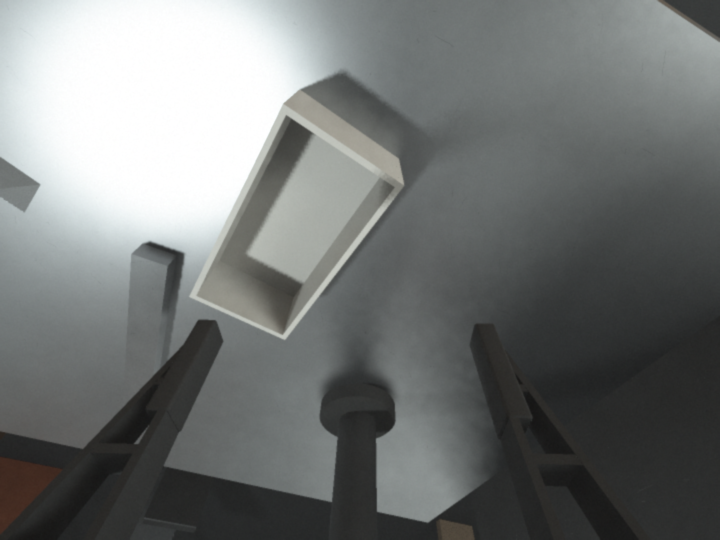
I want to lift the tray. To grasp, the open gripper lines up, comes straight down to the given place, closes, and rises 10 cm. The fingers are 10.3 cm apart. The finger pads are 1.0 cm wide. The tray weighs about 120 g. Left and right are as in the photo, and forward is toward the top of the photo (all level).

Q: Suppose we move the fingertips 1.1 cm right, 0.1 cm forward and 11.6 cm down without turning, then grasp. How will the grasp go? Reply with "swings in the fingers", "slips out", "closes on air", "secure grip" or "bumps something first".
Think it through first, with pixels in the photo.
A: Open fingertips: [296, 208] and [448, 209]
Their height above the table: 3.2 cm
Way in: clear.
The fingers overlap it by 1.9 cm from their tips.
Width at the pads: 1.2 cm
Once gripped, the pads press on it head-on.
Weight: about 120 g
Center of mass: [292, 225], 6.2 cm horizontally from the middle of where it's gripped
The pads can hold that.
Answer: secure grip

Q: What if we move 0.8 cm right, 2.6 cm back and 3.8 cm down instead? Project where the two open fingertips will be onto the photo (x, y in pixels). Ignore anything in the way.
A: [270, 316] and [460, 318]

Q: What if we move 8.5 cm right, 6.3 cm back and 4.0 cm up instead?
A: [423, 511] and [676, 519]
